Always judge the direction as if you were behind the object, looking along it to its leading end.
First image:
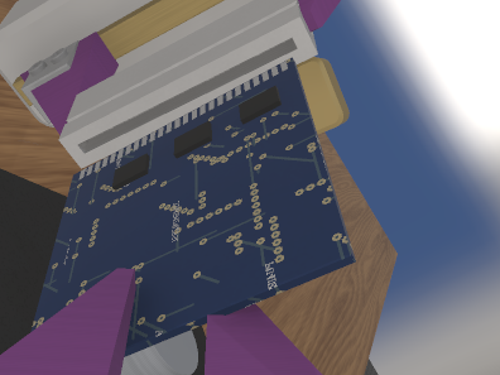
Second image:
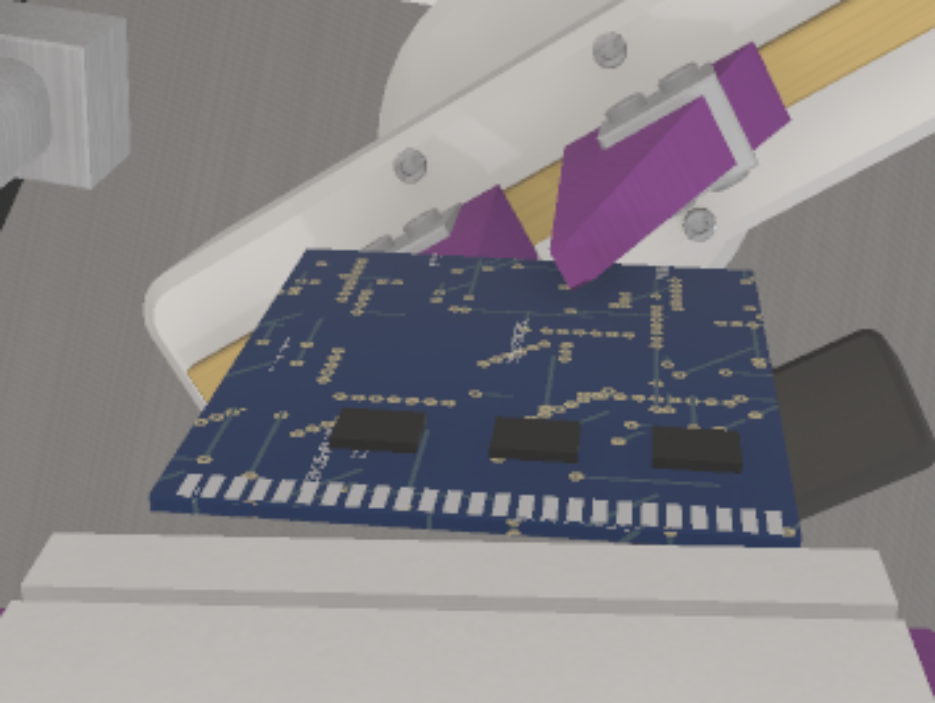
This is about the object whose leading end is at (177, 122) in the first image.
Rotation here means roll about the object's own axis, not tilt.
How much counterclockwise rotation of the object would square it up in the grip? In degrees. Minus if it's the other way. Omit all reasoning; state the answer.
-31

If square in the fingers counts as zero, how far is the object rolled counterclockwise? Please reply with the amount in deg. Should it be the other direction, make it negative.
31
